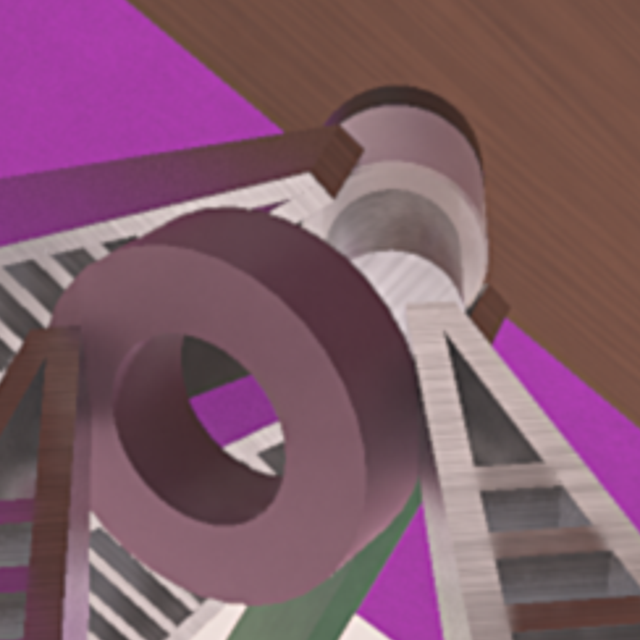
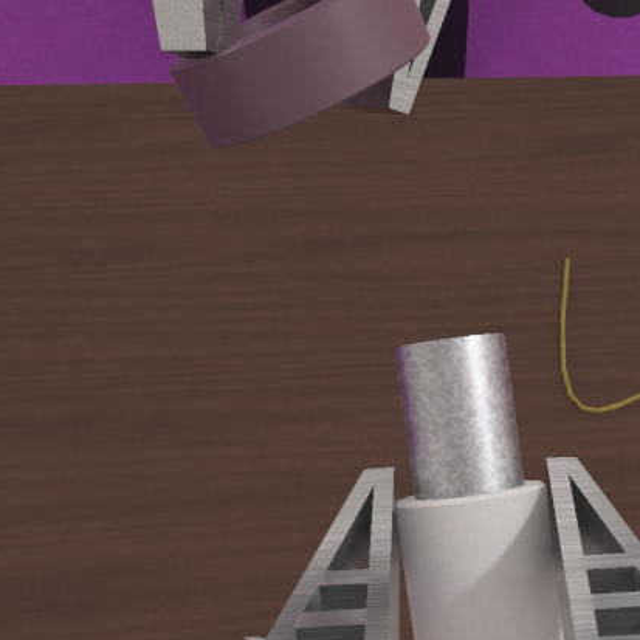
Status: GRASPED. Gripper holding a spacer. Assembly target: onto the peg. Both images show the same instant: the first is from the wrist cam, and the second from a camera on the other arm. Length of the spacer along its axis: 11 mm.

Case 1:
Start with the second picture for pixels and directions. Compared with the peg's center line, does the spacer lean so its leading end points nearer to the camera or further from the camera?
Further

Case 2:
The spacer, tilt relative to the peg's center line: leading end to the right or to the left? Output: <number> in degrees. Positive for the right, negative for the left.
17.2

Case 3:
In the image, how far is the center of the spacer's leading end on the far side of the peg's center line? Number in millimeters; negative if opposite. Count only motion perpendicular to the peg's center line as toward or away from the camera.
-2.6

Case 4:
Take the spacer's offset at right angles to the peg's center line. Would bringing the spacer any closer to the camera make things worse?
Yes

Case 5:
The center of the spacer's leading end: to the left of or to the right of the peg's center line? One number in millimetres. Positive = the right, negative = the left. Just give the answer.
-13.8

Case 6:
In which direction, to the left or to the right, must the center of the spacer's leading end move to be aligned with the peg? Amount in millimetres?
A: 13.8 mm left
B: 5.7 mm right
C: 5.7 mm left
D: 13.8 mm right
D
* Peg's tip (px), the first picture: [389, 322]
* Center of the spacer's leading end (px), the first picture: [263, 384]
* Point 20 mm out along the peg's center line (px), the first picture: [386, 390]
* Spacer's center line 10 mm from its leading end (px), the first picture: [204, 426]
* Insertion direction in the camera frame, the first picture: [0.05, -0.42, 0.91]
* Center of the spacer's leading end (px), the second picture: [319, 91]
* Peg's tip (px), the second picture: [448, 341]
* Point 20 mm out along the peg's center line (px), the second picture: [430, 208]
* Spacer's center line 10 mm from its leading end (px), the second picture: [286, 22]
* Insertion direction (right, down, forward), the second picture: [0.13, 0.98, 0.14]
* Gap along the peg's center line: 38.1 mm
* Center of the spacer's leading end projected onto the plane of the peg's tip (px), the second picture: [358, 352]
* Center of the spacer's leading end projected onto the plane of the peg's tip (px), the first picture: [288, 254]

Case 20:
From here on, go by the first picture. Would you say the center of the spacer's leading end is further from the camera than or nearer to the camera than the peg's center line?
Nearer

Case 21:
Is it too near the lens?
Yes

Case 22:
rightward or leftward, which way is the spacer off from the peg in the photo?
leftward

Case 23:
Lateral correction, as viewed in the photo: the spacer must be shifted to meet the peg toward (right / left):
Right
